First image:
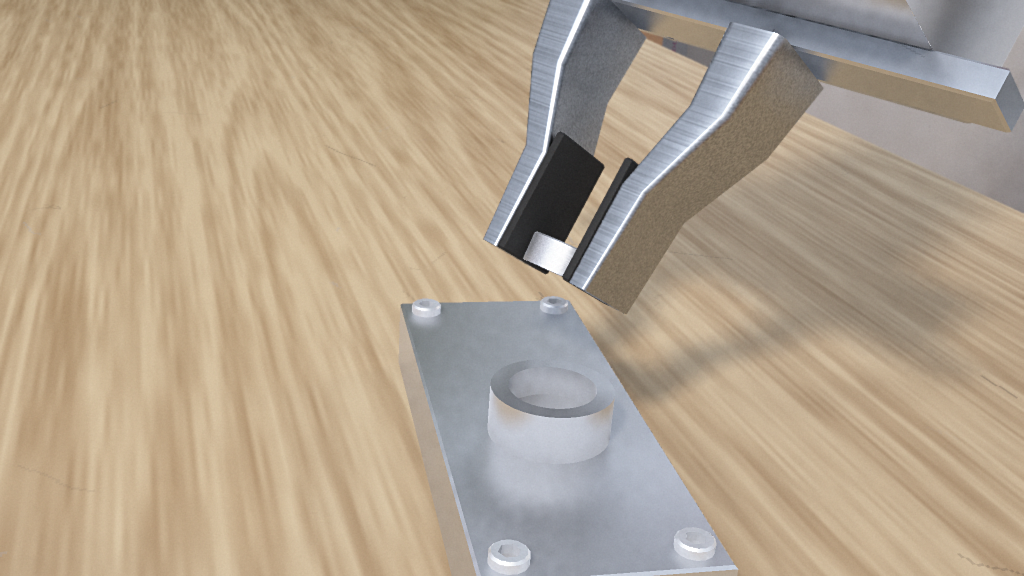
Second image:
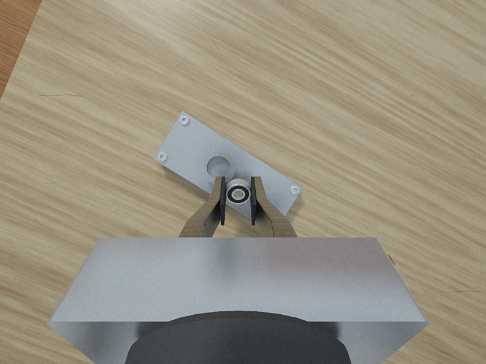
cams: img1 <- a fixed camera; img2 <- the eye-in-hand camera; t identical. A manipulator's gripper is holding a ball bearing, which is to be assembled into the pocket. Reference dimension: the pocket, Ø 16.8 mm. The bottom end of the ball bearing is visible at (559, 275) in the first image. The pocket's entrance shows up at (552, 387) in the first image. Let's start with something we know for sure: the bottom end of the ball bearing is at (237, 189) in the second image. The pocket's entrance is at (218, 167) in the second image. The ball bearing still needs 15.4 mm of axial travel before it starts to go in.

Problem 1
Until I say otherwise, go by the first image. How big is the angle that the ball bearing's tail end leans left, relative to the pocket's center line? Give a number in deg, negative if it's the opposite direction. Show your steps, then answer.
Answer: Leading end at (559, 275)
10 mm back along its center line: (580, 229)
If it were straight, that would be at (563, 227)
The difference has a component of 16.5 px right
At about 5.08 px/mm, that's 16.5 / 5.08 = 3.2 mm
Its tail end leans asin(3.2 / 10) = 19° that way, so its leading end points left
=> -19
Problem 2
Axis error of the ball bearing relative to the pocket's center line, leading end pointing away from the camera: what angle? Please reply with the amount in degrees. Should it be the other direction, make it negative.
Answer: -22
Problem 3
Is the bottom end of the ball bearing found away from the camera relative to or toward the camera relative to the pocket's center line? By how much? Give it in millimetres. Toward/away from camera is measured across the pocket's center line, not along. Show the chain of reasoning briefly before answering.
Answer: Leading end at (559, 275), pocket at (552, 387)
Gap along the axis ≈ 15.4 mm
Pushed straight in, it lands at (553, 344)
Its miss has a component of 42.1 px away from the camera
Scale that way ≈ 2.26 px/mm
Offset = 42.1 / 2.26 = 18.6 mm
=> Away, 18.6 mm
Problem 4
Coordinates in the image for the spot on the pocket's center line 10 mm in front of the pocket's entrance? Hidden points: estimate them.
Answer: (557, 339)
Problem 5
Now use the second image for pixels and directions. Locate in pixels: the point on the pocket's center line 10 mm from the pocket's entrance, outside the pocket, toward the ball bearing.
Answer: (218, 168)
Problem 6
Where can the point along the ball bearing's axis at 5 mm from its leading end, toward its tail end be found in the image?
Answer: (238, 193)
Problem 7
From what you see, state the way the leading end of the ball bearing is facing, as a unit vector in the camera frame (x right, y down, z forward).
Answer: [-0.04, -0.56, 0.83]
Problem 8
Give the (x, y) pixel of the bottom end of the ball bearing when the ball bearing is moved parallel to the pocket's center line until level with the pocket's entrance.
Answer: (236, 186)
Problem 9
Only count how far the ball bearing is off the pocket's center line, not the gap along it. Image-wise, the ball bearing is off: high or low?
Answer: Low
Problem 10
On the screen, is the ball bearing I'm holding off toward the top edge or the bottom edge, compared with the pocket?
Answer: bottom
